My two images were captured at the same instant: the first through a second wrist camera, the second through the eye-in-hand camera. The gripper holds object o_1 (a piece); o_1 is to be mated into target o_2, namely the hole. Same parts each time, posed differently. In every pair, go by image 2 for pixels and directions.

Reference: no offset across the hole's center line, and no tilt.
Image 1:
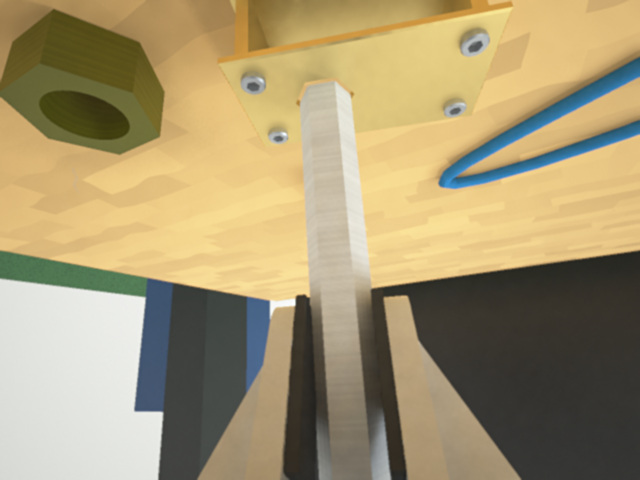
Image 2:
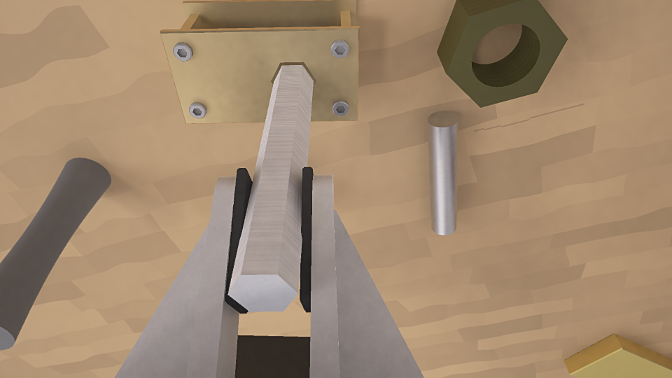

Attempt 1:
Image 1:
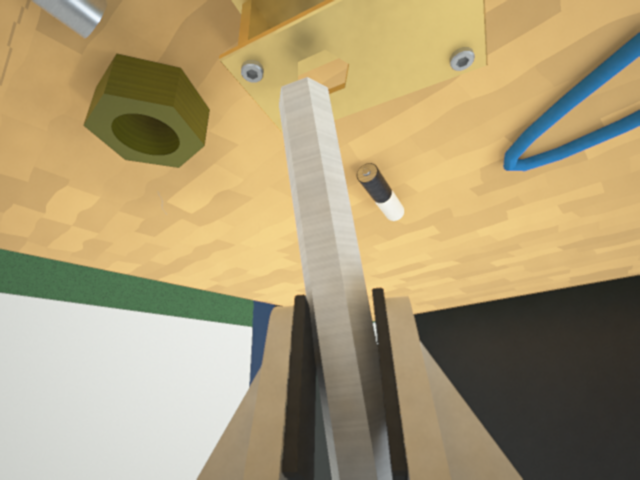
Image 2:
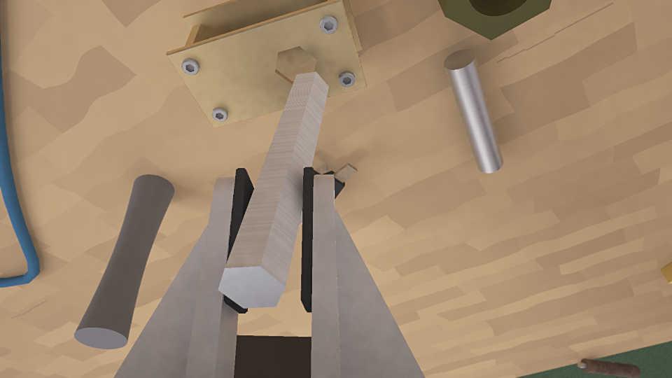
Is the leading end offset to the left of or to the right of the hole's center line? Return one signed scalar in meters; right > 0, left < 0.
0.0046

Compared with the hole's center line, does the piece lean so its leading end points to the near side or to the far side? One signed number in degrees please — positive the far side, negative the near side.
8

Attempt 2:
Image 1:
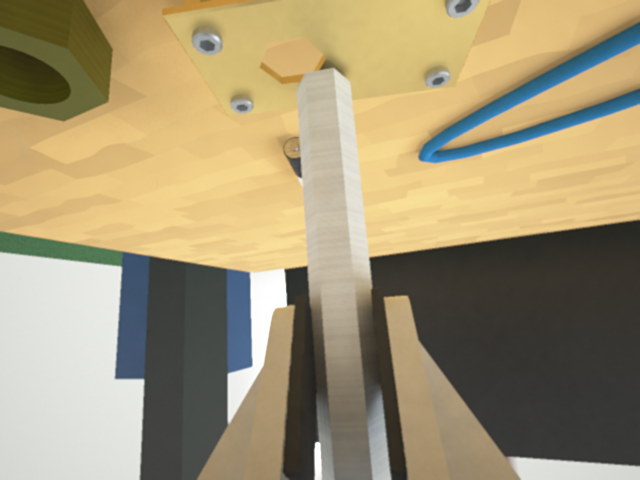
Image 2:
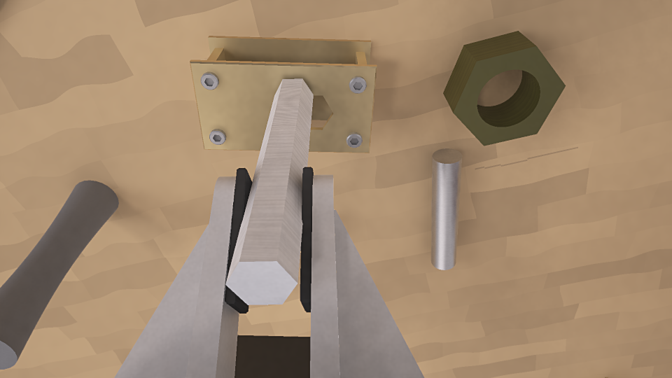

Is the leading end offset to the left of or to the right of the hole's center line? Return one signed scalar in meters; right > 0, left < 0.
-0.0062

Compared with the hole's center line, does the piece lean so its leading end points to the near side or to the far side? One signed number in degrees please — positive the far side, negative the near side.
0
